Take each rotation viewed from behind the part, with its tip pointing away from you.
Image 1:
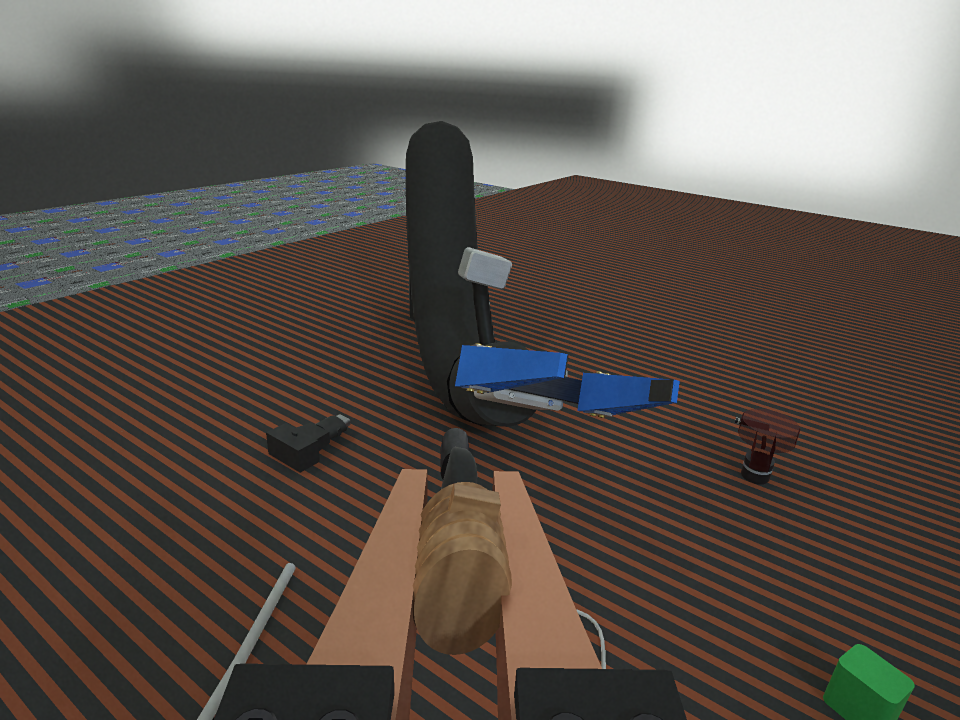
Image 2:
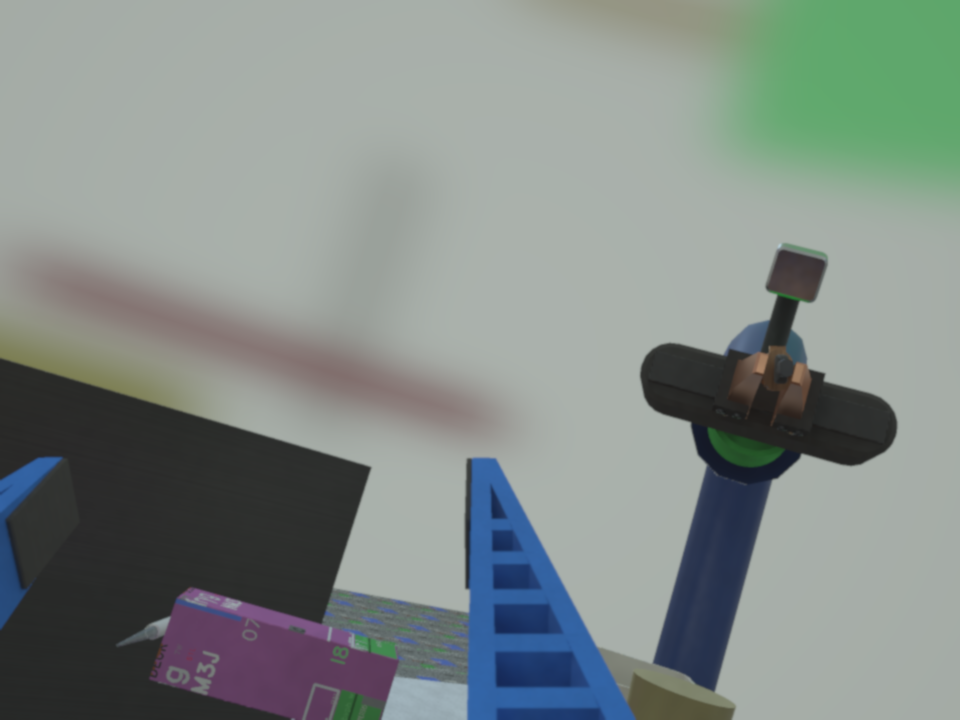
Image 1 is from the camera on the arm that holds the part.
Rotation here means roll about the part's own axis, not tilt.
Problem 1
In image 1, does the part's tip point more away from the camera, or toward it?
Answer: away
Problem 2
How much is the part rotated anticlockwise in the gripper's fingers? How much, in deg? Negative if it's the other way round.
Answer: -12
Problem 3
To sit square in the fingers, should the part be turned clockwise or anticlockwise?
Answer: anticlockwise
